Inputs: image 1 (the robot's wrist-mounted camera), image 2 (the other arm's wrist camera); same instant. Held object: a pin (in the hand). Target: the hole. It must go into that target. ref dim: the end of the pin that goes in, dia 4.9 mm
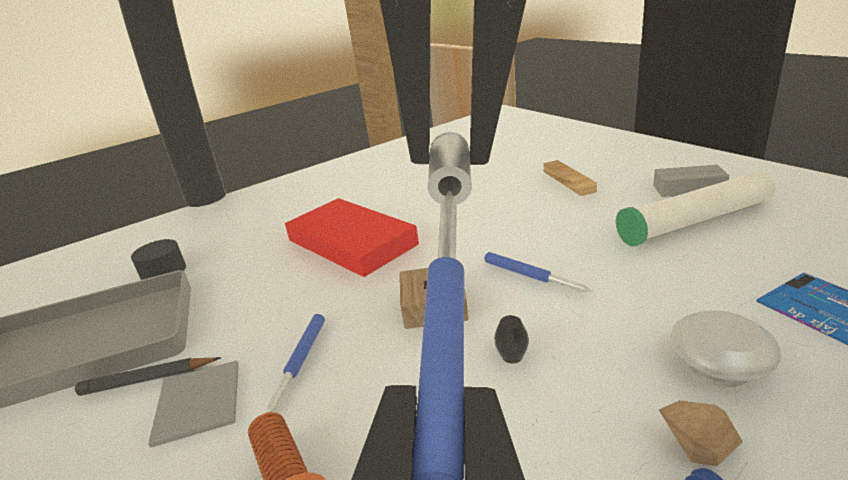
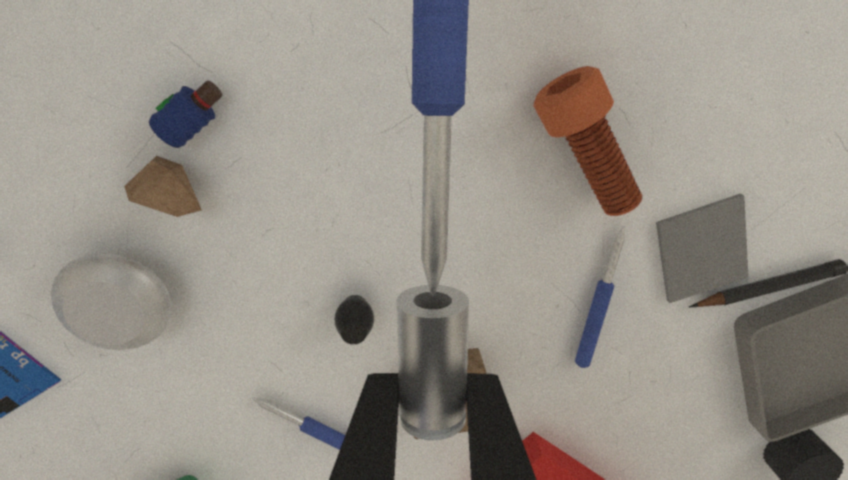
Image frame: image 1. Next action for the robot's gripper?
Tilt the pin's rear end 6° toward the viewer, pivoting on its tip. Shift the pin 2 mm toward the viewer. Then push it straight in.

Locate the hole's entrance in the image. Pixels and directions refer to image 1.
(449, 186)

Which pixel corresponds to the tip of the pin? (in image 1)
(449, 191)

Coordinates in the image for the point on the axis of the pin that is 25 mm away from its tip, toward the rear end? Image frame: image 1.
(447, 244)

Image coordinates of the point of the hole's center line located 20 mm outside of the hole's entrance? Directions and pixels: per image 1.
(450, 221)

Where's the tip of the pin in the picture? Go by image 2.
(432, 295)

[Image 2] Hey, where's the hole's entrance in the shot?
(432, 300)

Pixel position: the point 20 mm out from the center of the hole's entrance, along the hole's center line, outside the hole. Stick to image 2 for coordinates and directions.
(432, 196)

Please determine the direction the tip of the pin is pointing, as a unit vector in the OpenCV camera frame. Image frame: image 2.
[-0.02, 0.97, 0.25]

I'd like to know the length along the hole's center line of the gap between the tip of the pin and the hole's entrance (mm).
0

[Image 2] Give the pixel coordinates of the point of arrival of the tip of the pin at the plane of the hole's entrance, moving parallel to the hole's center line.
(432, 296)

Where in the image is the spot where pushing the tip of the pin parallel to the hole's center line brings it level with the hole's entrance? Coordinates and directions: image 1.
(449, 191)

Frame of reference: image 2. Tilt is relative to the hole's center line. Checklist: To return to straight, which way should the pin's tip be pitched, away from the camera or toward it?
The tip should be pitched 6° away from the camera.
